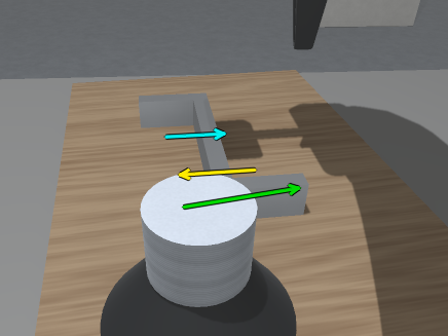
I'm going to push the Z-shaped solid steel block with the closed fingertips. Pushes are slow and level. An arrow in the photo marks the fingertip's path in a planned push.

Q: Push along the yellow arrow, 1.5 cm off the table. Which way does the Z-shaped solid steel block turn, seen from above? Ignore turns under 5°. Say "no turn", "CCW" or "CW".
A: CW
